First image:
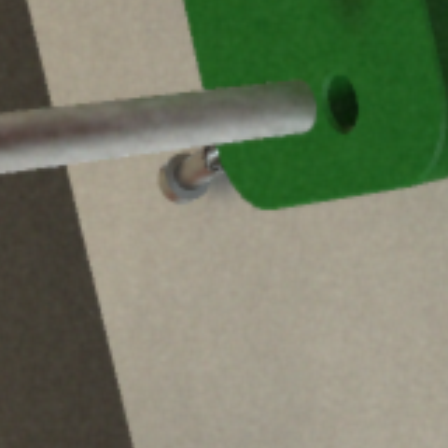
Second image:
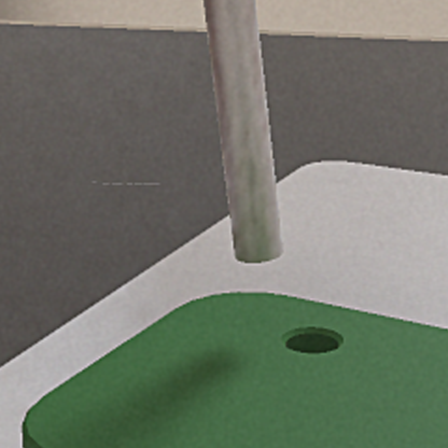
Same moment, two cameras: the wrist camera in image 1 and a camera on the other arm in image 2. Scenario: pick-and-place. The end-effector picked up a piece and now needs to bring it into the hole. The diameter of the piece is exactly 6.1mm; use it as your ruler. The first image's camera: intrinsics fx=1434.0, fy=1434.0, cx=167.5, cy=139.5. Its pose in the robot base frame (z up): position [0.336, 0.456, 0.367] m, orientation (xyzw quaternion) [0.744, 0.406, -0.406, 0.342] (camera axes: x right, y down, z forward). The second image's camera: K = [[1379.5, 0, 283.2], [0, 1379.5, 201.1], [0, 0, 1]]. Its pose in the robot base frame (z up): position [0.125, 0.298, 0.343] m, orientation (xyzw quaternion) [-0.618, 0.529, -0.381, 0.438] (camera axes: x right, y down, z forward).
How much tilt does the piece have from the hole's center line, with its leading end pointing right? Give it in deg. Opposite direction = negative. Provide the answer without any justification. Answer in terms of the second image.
6.3

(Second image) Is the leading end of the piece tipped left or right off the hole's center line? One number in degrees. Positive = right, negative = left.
6.3

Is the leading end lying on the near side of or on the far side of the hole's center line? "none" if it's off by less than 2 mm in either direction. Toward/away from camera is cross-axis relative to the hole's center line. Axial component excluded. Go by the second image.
Far side

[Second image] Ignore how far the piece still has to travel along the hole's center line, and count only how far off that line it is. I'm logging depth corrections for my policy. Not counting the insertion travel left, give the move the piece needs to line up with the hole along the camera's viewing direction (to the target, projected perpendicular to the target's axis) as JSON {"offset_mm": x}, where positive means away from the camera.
{"offset_mm": -3.3}

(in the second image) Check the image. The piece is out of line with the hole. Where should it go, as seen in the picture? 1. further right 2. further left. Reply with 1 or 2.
1

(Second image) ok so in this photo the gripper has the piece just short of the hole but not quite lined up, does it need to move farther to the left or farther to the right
farther to the right
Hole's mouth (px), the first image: (339,102)
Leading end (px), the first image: (299,106)
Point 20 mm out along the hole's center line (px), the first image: (197,131)
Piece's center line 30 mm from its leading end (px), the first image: (69,134)
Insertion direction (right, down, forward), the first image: [0.88, -0.18, 0.44]
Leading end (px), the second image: (259,253)
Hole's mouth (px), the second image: (312,339)
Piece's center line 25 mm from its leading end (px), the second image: (236,59)
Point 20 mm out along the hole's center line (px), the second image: (314,188)
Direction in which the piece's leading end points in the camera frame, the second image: [0.10, 0.94, 0.33]
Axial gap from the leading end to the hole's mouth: 10.2 mm
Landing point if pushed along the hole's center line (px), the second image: (258,328)
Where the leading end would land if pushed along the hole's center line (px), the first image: (372,91)

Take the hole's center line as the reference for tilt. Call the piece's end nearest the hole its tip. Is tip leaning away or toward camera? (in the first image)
away
